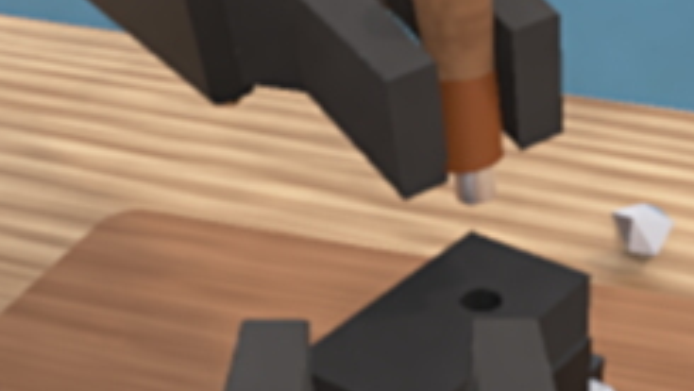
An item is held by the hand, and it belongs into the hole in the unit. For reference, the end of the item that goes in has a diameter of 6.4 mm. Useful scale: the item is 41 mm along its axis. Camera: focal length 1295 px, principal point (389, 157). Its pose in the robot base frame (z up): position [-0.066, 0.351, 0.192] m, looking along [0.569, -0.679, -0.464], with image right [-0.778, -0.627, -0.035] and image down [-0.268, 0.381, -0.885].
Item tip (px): (476, 196)
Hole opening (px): (480, 299)
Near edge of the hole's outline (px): (480, 311)
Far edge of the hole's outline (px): (480, 288)
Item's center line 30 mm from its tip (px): (454, 9)
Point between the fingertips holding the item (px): (480, 108)
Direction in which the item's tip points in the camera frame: [0.13, 0.92, 0.37]
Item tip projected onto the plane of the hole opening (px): (476, 307)
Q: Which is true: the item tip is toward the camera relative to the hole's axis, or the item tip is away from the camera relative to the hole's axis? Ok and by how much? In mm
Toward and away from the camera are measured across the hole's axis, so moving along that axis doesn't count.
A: Toward, 2.2 mm
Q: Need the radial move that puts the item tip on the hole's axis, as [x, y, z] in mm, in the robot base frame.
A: [0.7, -2.2, 0.0]
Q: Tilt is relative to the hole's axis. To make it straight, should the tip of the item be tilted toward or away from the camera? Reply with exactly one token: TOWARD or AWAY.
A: AWAY
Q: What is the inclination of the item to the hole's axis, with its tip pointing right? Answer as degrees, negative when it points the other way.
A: +6
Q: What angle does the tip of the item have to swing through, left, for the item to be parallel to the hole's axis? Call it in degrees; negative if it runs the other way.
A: +6
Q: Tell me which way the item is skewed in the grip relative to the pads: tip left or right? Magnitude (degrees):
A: Left, 7 degrees
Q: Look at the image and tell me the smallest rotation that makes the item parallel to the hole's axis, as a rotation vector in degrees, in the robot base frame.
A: [-1, -8, 0]
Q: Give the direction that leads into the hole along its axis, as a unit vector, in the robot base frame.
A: [0.00, 0.00, -1.00]
